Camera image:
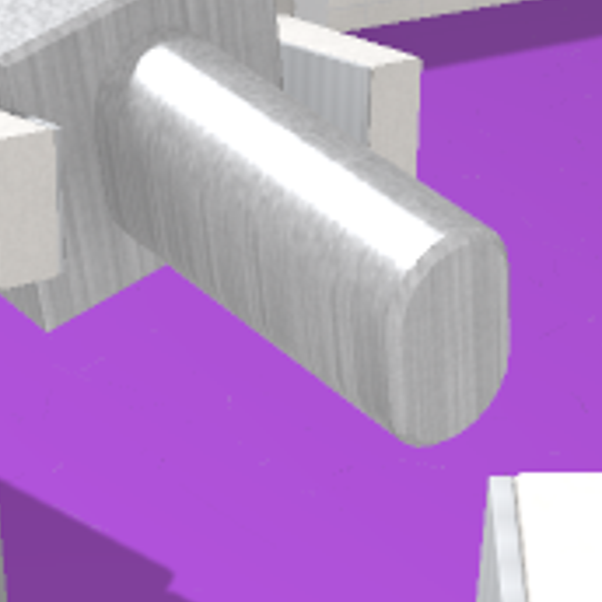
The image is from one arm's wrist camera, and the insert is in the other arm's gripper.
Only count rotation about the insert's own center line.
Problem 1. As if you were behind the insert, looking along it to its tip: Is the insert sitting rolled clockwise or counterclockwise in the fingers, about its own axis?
Clockwise
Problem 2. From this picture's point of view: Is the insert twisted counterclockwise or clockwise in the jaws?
Counterclockwise
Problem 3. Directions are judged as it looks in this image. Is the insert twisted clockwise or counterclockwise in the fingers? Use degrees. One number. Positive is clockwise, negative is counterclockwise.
-18
